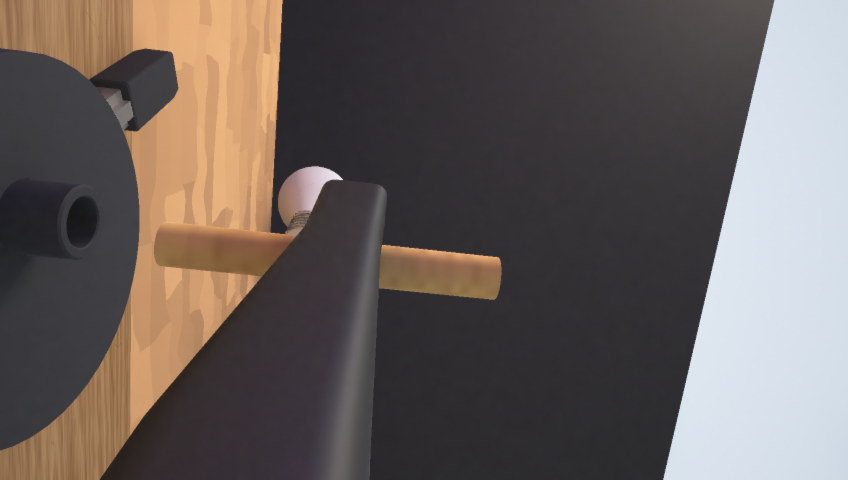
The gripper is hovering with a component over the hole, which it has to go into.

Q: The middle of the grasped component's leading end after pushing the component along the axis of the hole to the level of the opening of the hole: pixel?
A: x=69, y=234

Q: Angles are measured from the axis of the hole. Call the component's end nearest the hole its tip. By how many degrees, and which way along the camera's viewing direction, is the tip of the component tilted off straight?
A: 1.6° toward the camera

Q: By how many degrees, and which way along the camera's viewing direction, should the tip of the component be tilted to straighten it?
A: 1.6° away from the camera

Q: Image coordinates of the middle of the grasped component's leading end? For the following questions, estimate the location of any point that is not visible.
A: x=163, y=243

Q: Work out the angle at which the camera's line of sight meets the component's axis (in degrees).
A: 68.9°

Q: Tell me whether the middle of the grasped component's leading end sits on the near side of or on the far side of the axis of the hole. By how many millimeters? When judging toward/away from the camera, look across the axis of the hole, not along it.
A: near side, 3.5 mm

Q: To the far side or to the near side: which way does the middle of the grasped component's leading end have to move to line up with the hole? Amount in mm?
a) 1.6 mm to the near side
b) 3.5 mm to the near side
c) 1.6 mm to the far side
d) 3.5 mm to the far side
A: d

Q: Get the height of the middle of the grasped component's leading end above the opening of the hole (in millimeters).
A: 15.6 mm

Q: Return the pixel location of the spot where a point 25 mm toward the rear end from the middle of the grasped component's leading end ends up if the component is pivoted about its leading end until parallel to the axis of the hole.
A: x=310, y=258

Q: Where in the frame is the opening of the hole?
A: x=83, y=222

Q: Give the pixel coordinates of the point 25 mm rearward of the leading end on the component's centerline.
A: x=310, y=259

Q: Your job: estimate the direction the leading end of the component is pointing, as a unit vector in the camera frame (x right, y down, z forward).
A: [-0.99, -0.11, -0.09]
